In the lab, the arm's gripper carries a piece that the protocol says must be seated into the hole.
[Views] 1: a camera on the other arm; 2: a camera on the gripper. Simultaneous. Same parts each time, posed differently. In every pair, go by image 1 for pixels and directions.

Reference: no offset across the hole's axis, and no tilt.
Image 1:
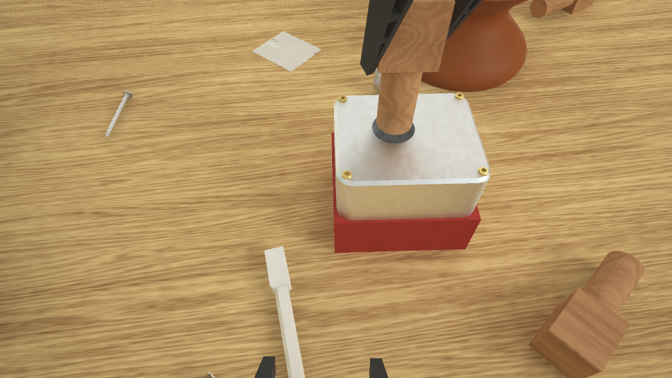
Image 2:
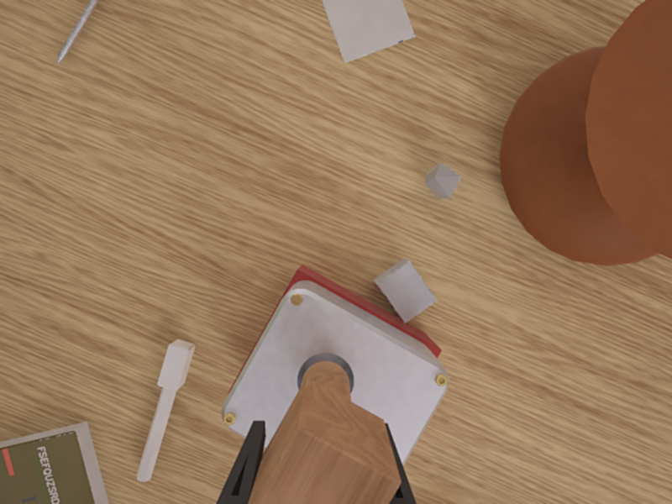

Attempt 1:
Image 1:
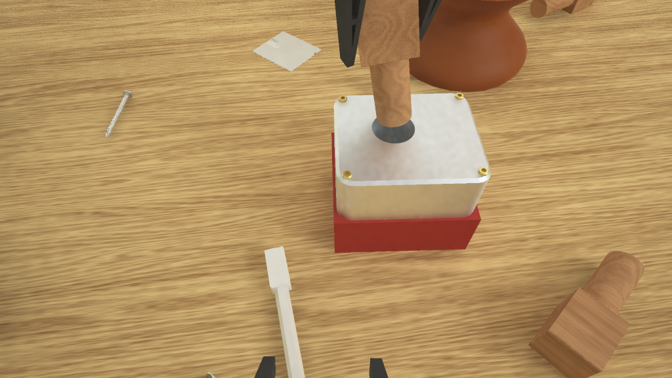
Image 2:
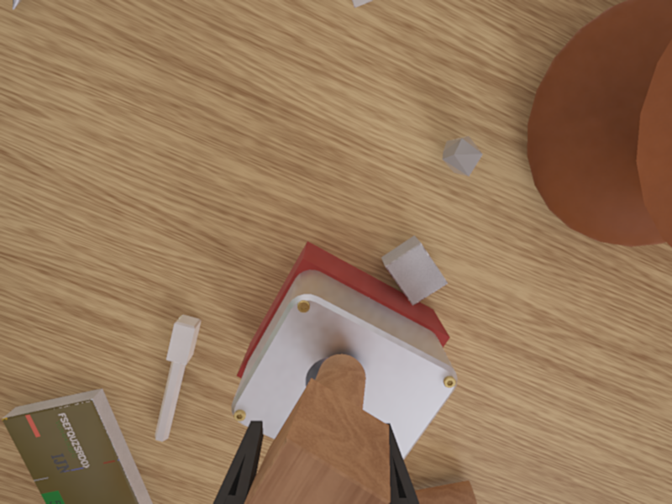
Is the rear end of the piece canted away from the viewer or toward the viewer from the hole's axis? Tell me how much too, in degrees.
away, 1 degree
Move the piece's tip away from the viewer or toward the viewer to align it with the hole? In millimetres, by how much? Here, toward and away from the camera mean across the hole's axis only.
toward, 5.8 mm
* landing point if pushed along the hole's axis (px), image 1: (393, 120)

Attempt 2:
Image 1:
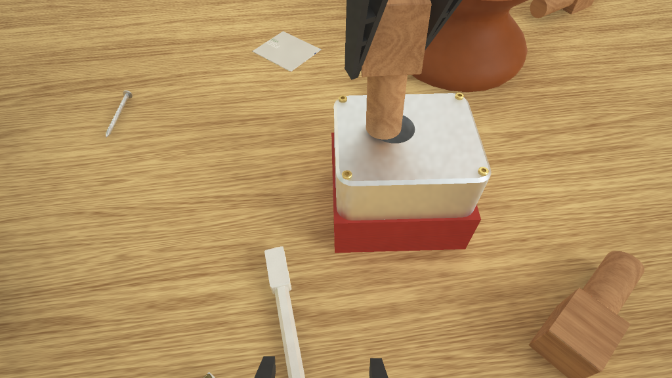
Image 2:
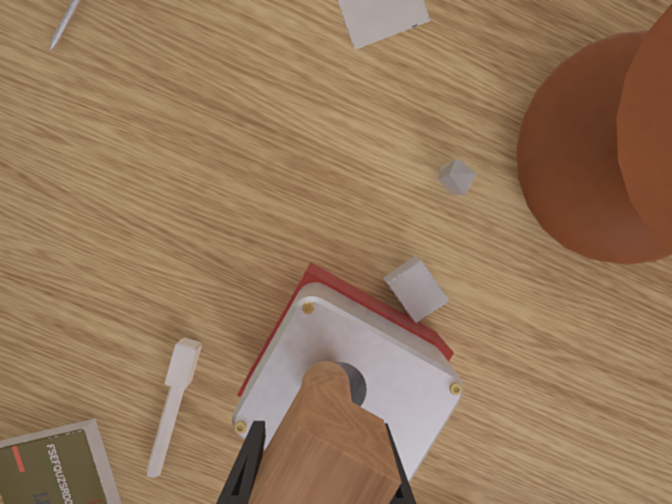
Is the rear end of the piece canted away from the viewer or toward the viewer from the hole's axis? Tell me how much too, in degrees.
away, 3 degrees
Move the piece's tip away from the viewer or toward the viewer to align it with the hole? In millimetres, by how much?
away, 1.4 mm
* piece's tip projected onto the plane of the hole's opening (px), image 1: (383, 128)

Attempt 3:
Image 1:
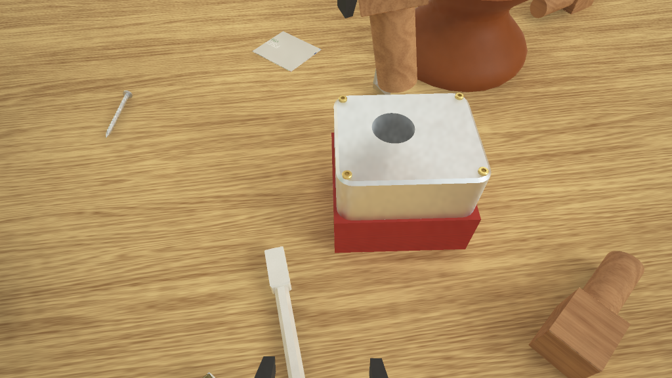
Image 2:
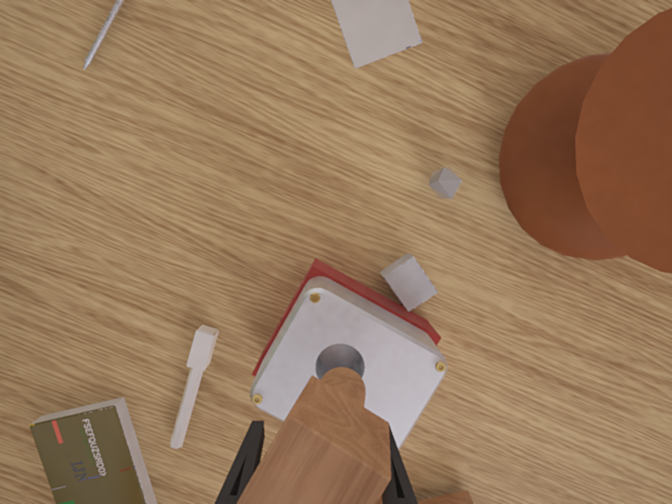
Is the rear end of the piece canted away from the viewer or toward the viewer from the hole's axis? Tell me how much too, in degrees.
away, 1 degree
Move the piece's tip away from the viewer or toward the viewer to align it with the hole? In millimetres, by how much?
toward, 2.0 mm
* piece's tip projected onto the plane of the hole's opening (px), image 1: (391, 124)
